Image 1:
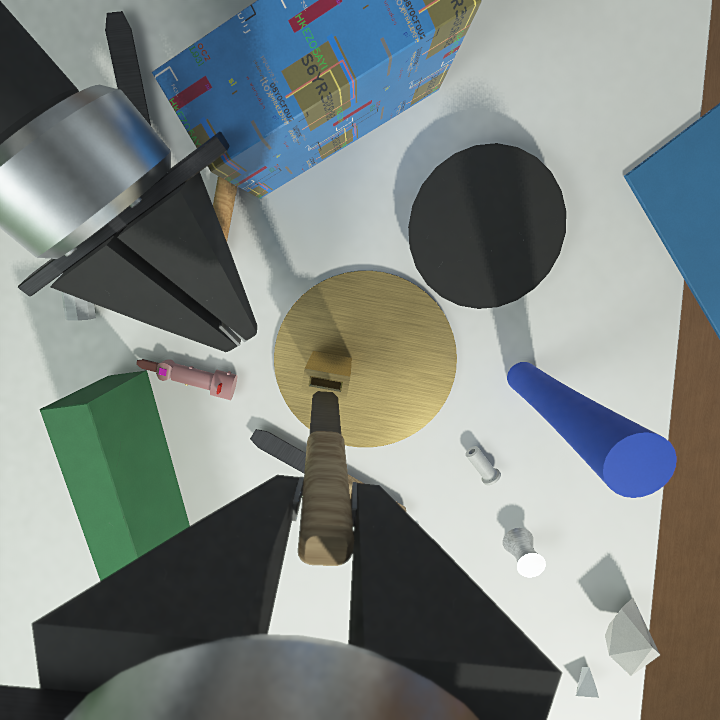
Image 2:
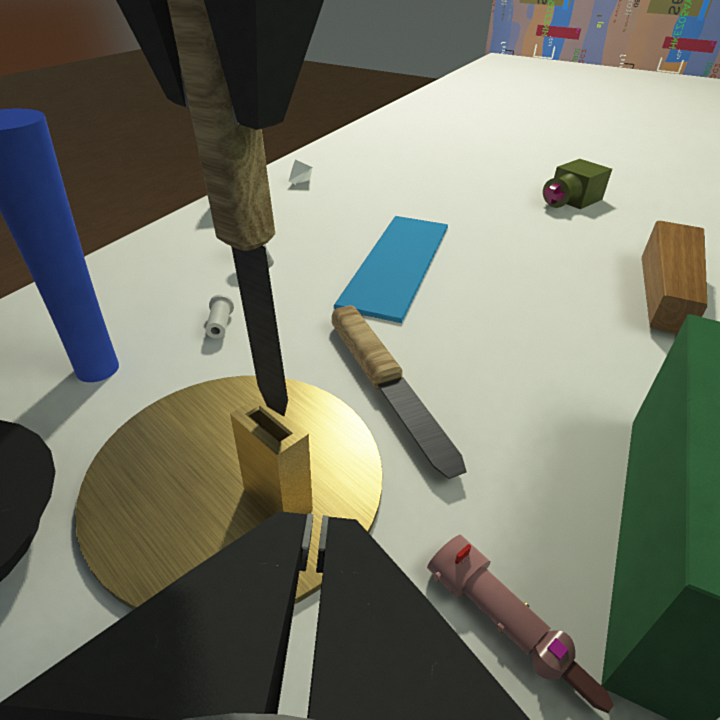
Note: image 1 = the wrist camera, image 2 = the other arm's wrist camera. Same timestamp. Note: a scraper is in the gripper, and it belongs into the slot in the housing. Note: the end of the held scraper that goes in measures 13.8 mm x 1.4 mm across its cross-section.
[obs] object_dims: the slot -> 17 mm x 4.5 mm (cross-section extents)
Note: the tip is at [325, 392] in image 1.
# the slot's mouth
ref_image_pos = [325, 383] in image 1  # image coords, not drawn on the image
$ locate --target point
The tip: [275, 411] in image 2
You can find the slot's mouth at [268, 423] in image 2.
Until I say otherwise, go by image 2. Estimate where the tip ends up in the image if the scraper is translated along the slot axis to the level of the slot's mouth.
[276, 416]

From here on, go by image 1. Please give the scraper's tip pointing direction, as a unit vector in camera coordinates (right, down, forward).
[-0.08, -0.27, 0.96]

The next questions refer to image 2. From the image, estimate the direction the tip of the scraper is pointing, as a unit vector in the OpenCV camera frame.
[0.04, 0.81, 0.59]

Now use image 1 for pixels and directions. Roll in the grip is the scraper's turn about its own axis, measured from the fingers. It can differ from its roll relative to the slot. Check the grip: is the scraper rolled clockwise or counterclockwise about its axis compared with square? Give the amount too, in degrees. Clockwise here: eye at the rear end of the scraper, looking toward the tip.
0.0 degrees

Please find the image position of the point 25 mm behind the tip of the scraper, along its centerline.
[325, 409]

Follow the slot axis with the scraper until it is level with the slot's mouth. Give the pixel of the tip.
[325, 390]

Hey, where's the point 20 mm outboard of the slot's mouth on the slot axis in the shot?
[322, 395]

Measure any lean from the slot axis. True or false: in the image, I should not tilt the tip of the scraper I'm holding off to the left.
True

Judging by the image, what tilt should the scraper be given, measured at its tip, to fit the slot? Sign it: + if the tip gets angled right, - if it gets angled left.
4.9°

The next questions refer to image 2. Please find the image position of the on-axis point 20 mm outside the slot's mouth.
[263, 379]

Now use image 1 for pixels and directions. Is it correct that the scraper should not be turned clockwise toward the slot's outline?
No

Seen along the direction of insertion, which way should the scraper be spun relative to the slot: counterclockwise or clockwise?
It should be spun clockwise.

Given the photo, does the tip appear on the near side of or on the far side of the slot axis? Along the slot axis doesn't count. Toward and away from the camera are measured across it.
Far side

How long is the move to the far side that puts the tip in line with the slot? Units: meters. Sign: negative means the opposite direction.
-0.004

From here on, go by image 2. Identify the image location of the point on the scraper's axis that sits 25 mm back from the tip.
[265, 351]

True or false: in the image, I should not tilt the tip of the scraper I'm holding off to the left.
False

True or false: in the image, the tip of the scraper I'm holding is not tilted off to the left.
True

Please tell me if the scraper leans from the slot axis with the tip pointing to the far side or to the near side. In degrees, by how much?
4.2 degrees to the near side

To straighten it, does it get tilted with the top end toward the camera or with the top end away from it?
Top toward
